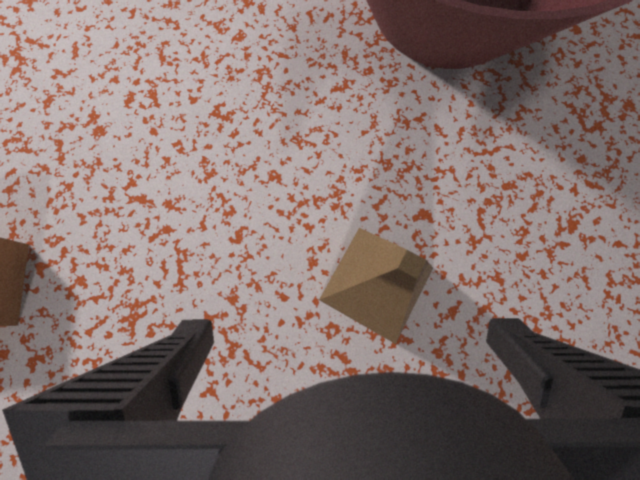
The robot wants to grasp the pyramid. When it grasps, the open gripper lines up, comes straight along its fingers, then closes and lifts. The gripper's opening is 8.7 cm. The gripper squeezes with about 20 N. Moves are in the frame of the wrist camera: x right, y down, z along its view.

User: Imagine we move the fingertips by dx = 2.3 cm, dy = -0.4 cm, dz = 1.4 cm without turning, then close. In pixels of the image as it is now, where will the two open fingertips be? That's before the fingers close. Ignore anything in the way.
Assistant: [289, 310] and [532, 309]

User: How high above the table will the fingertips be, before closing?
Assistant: 4.3 cm

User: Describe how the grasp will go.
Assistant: It slips out as the fingers close.
